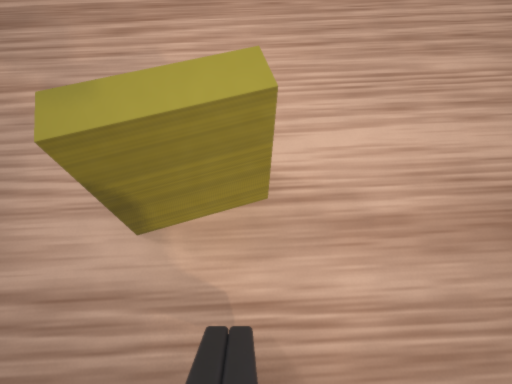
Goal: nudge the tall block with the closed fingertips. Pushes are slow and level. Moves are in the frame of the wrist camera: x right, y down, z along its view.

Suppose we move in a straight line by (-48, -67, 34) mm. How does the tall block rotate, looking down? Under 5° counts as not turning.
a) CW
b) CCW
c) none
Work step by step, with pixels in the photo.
The push goes from (229, 337) to (140, 171).
In the photo, it goes mostly up.
The center of mass is at (185, 160). Projected to the push's height, it's at (196, 190).
The push's line passes left of the center of mass.
Pushing up, left of the center of mass, turns it clockwise.
Answer: a
